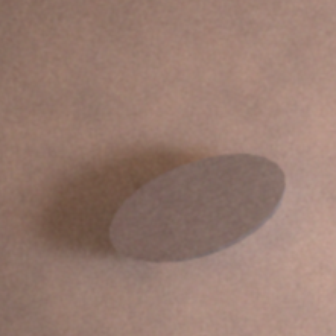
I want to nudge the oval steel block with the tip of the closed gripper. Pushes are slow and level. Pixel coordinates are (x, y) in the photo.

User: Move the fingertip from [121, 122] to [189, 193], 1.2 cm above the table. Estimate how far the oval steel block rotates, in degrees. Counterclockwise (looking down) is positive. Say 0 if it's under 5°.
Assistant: 0
